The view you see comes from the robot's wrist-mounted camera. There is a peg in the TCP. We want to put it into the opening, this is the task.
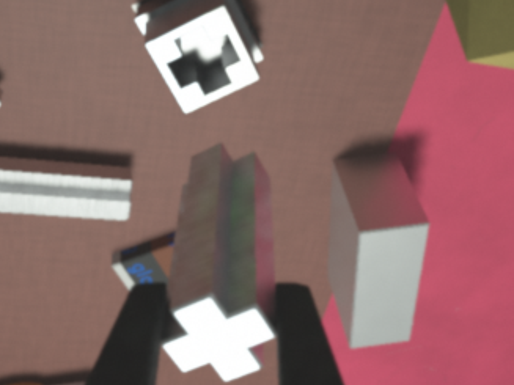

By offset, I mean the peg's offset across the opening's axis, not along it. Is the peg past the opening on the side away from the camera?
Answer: Yes

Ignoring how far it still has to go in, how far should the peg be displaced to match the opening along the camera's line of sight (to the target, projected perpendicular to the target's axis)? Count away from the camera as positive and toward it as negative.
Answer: -1.0 mm

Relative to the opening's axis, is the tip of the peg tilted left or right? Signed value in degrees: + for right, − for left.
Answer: 6

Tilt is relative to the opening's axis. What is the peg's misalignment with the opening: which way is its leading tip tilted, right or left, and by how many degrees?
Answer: Right, 6 degrees

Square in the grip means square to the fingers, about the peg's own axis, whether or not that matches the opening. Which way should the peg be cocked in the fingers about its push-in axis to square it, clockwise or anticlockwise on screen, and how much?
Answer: clockwise, 28°

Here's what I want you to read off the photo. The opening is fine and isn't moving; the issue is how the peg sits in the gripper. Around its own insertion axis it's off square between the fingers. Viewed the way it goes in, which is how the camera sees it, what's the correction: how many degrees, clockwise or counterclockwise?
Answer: 28 degrees clockwise

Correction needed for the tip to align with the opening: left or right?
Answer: Left

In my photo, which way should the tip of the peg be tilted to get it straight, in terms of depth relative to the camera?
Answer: Toward the camera

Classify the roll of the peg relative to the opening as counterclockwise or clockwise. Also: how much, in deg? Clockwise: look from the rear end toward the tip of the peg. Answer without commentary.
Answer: Counterclockwise, 3 deg
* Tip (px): (226, 180)
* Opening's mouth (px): (203, 62)
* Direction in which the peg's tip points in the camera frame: [0.02, -0.57, 0.82]
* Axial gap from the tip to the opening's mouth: 60.4 mm
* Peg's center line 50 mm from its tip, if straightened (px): (249, 341)
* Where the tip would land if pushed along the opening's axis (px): (210, 64)
